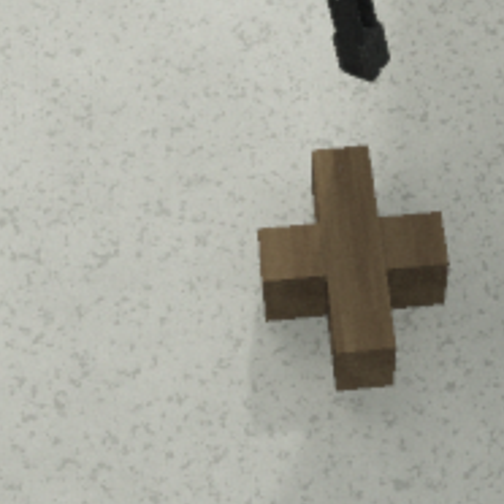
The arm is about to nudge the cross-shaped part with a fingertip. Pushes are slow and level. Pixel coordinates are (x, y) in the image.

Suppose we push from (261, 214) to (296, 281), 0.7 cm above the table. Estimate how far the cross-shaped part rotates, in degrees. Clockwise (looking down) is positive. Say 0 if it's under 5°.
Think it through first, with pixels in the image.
In the image, it goes mostly down.
The center of mass is at (352, 267). Projected to the push's height, it's at (352, 279).
The push's line passes left of the center of mass.
Pushing down, left of the center of mass, turns it counterclockwise.
Answer: -22
